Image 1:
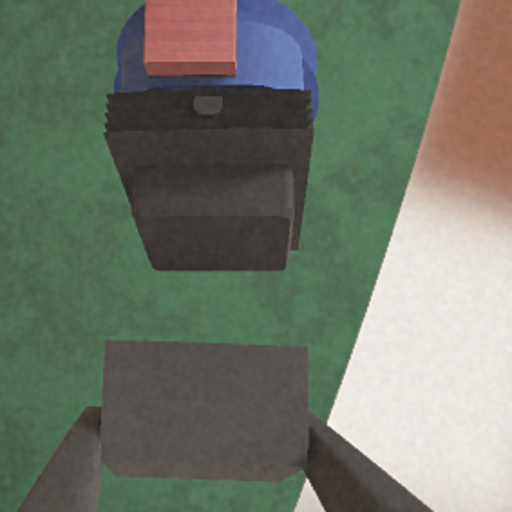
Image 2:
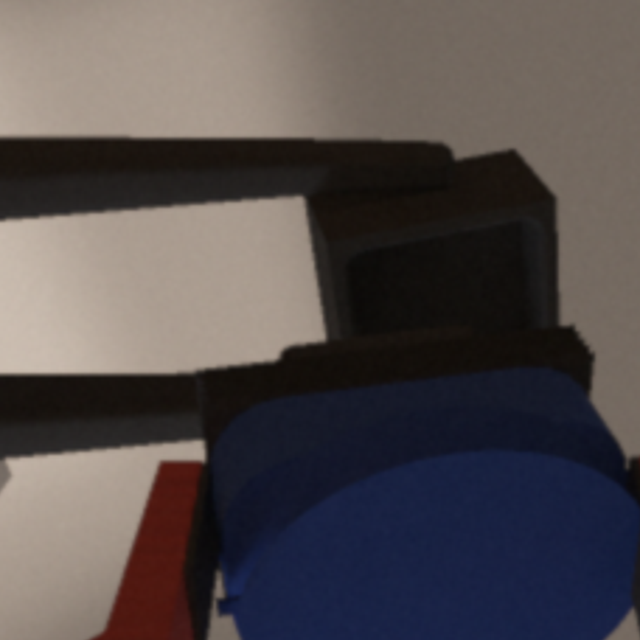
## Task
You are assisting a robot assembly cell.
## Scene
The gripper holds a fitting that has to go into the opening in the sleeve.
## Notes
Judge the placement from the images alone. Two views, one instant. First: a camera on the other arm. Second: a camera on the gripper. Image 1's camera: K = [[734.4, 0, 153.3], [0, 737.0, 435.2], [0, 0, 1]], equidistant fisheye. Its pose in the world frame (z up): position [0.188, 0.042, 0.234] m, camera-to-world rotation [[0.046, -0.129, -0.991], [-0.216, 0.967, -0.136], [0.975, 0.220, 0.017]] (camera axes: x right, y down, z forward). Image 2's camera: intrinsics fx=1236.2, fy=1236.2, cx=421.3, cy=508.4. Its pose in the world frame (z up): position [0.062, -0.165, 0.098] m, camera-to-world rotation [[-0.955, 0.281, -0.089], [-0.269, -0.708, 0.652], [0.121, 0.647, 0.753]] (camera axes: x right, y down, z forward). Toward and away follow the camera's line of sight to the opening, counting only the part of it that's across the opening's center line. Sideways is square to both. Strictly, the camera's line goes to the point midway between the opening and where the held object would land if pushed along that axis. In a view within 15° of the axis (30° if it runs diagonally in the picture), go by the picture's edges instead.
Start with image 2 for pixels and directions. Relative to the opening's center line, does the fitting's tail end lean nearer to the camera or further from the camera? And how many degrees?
0°

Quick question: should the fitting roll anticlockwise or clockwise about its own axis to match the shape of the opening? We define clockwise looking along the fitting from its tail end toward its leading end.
Anticlockwise

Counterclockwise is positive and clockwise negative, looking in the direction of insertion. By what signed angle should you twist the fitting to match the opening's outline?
+6°

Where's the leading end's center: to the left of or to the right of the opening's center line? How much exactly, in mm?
18.3 mm left

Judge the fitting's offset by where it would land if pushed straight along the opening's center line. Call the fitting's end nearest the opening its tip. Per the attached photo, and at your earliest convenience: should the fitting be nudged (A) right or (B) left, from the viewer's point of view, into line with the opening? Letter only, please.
A

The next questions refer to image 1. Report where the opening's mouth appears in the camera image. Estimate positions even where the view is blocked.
(203, 365)

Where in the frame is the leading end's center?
(215, 245)

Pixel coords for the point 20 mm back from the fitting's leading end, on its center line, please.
(216, 162)

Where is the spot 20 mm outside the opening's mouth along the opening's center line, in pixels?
(205, 281)

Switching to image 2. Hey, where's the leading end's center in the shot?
(377, 415)

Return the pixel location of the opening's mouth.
(452, 324)

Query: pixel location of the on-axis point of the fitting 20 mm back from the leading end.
(405, 484)

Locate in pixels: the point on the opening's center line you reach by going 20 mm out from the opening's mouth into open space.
(483, 380)

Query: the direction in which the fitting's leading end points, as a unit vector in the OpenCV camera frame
[-0.24, -0.58, 0.78]

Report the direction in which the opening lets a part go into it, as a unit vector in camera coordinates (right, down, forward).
[-0.24, -0.58, 0.78]

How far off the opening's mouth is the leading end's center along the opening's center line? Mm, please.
21.3 mm

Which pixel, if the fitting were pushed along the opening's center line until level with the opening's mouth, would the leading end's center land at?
(351, 352)

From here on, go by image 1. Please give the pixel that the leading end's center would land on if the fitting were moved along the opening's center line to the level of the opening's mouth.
(214, 344)

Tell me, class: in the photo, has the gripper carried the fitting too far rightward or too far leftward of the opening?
It has carried it too far rightward.

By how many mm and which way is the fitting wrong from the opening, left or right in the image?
2.0 mm right
